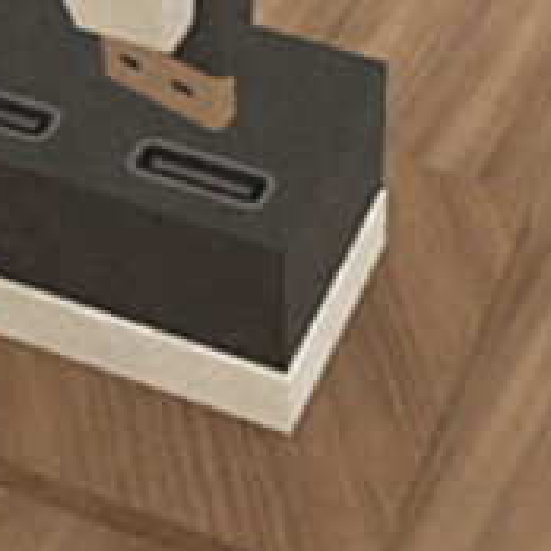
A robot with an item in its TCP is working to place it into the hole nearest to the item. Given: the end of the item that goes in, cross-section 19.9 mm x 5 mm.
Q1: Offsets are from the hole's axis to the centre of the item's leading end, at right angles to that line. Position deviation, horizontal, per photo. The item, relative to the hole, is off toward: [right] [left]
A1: Left

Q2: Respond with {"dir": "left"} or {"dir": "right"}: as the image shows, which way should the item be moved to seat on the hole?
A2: {"dir": "right"}

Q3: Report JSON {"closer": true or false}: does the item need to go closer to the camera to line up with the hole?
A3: {"closer": false}

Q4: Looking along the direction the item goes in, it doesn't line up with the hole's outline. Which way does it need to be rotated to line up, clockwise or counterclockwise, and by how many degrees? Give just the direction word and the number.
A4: counterclockwise 11

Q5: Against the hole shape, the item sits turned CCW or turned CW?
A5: CW
